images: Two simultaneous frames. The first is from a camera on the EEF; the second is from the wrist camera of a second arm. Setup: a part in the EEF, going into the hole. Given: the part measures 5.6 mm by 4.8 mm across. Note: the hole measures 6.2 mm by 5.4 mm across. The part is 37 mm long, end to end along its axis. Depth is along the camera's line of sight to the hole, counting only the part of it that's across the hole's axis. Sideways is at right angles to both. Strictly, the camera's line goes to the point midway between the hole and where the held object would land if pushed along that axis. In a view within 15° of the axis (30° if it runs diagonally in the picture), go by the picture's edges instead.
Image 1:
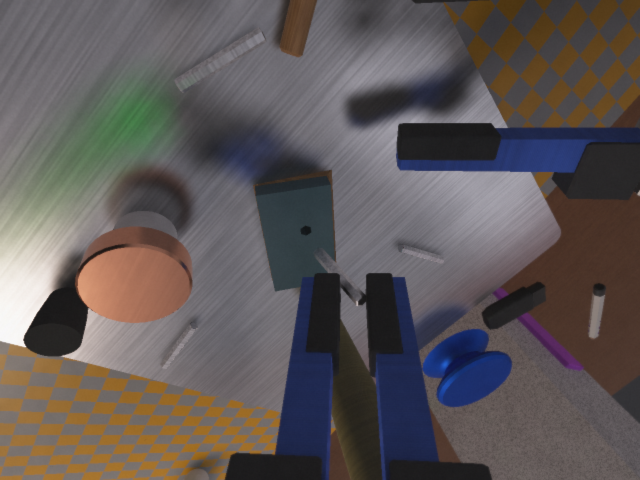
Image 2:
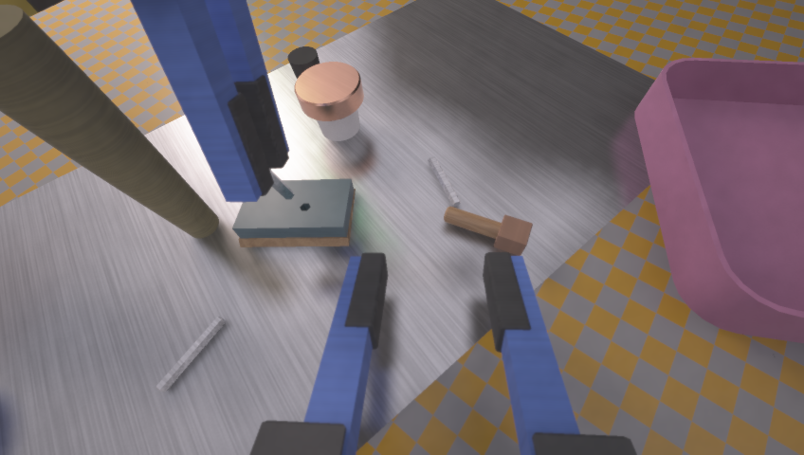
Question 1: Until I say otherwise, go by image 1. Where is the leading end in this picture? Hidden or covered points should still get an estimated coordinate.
[317, 251]
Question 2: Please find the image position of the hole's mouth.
[305, 230]
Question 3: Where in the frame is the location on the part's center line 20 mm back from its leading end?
[339, 276]
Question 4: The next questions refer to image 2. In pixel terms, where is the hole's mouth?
[305, 207]
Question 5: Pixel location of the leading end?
[289, 195]
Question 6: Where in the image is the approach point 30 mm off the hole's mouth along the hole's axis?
[286, 168]
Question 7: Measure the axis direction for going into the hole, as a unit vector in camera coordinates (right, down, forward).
[0.06, 0.59, 0.81]
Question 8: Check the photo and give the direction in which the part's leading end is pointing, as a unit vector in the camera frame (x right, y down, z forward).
[0.08, 0.31, 0.95]
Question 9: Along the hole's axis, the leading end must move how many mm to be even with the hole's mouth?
14.1 mm
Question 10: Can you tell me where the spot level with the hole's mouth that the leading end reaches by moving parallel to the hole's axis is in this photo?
[298, 211]
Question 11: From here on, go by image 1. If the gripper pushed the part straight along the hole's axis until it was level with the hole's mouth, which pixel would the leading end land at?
[312, 234]
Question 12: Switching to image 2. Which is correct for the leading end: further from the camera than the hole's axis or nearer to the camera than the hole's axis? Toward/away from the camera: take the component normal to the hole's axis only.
Nearer
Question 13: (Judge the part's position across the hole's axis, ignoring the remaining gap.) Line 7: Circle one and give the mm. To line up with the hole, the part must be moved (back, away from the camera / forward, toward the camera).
Back, away from the camera, 1.1 mm
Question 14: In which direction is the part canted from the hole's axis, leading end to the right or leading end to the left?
Right
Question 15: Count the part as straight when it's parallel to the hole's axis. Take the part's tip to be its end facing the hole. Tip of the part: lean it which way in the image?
Left
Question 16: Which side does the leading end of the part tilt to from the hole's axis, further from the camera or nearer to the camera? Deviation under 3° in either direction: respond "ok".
Further
